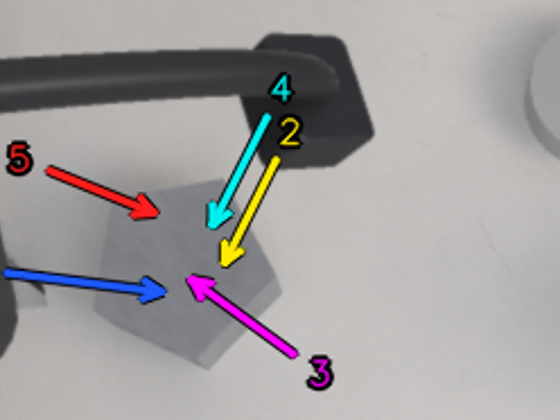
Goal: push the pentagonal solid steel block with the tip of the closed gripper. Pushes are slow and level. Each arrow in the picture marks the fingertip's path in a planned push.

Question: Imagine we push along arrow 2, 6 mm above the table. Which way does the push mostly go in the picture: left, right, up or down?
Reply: down

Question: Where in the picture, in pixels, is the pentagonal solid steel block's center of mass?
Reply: (186, 273)

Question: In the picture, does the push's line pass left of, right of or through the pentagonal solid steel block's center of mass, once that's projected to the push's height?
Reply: Right of it

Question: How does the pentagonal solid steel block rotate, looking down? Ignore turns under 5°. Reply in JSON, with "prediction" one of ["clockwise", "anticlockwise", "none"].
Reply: {"prediction": "clockwise"}
